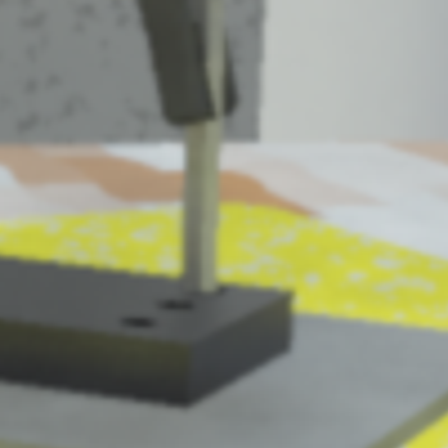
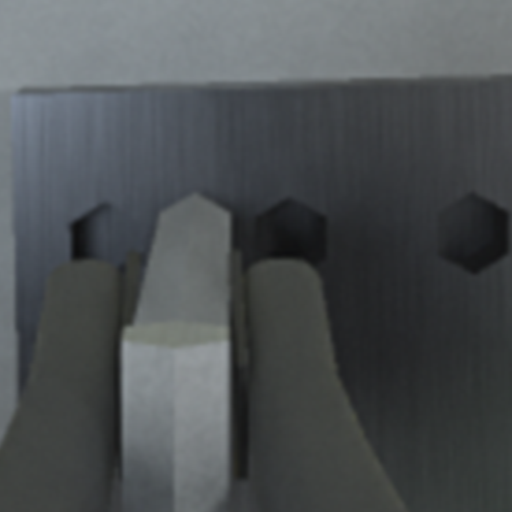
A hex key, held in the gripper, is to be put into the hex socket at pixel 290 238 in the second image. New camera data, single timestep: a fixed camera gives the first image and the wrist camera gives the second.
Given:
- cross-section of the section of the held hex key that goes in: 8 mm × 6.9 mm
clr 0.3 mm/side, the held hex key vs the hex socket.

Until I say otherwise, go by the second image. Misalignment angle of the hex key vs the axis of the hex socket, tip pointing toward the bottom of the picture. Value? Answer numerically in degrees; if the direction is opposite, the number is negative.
-2

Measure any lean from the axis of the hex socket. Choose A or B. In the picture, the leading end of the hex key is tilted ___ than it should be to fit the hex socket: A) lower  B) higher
B

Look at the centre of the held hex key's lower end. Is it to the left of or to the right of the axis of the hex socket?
Left

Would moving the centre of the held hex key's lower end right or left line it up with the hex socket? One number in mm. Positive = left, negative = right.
-9.7

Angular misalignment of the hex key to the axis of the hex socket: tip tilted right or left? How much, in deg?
2° right

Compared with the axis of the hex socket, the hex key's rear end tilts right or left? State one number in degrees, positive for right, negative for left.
-2

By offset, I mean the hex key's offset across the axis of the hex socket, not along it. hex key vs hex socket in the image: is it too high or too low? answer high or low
high

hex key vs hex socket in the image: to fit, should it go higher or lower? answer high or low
low

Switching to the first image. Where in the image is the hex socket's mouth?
[174, 305]

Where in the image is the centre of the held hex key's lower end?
[198, 290]

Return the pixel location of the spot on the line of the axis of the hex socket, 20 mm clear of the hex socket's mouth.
[179, 206]

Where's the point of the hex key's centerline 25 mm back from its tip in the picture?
[201, 167]

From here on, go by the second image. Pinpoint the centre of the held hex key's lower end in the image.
[195, 231]

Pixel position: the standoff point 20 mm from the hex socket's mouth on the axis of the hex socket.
[303, 270]

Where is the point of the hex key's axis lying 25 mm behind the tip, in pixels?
[189, 281]

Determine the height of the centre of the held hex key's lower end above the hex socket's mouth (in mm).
1.4

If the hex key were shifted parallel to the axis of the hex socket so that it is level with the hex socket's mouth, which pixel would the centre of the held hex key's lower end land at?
[195, 229]

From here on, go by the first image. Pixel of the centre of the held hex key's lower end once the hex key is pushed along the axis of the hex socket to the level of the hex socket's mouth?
[197, 297]
